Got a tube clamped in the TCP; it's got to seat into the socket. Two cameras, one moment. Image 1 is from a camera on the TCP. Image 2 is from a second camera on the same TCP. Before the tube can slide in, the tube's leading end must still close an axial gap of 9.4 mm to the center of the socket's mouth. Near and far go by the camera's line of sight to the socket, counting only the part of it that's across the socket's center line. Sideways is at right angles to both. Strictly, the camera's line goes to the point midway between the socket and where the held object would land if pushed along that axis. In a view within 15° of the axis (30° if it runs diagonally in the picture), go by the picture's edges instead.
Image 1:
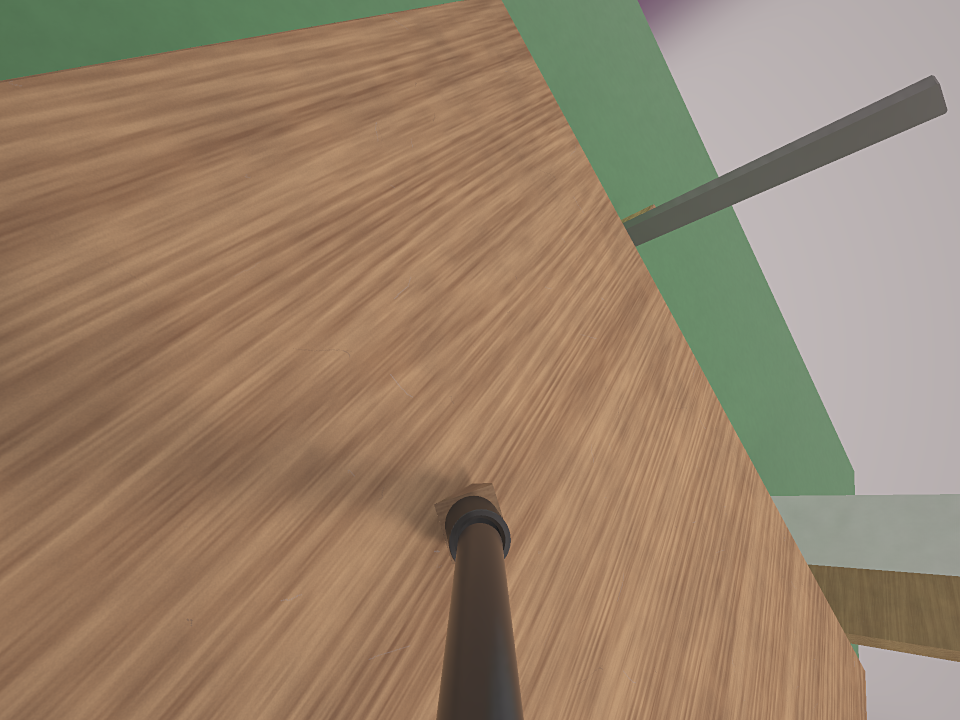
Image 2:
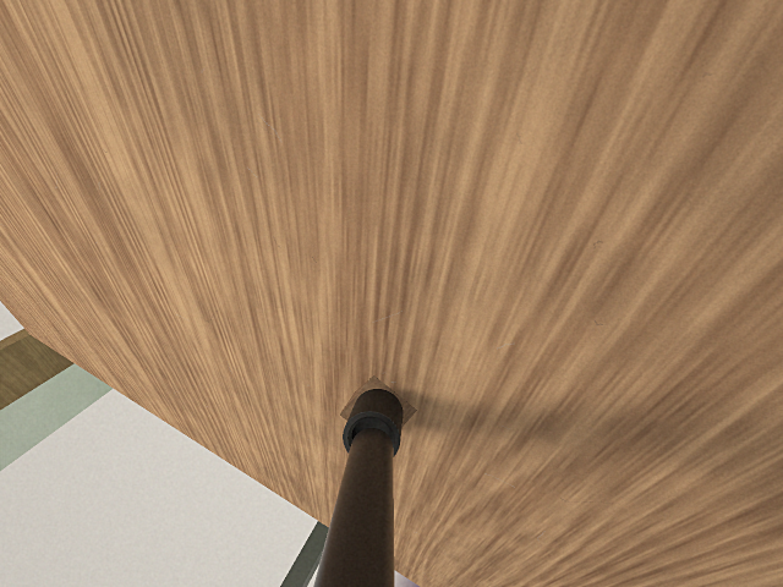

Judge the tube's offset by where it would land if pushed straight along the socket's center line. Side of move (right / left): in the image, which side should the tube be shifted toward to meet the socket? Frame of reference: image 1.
Right
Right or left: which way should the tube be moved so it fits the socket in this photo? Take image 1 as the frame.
right
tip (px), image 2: (371, 448)
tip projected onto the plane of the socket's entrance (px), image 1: (477, 539)
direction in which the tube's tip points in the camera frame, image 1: [0.00, 0.00, 1.00]
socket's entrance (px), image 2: (371, 439)
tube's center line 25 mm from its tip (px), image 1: (479, 567)
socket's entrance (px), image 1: (480, 541)
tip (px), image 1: (479, 545)
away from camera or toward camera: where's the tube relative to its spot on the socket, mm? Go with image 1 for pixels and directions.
toward camera, 1 mm
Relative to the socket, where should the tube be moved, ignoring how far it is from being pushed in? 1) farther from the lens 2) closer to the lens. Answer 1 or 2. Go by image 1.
1
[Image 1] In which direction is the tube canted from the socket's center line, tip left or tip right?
right
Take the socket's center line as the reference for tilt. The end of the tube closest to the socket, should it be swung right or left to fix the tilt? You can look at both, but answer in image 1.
It should be swung left.
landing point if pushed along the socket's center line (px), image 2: (374, 439)
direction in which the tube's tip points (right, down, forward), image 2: [0.00, 0.00, 1.00]
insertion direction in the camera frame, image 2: [0.08, -0.12, 0.99]
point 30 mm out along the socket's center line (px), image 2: (362, 473)
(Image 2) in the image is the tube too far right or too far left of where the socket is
too far right
